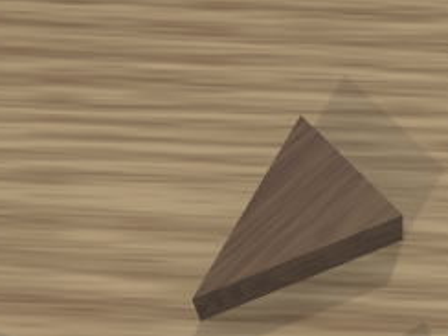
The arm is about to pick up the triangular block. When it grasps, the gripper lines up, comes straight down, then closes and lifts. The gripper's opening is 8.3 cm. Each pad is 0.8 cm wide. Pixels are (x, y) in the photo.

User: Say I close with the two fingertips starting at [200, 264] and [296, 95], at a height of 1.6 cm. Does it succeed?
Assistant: No.
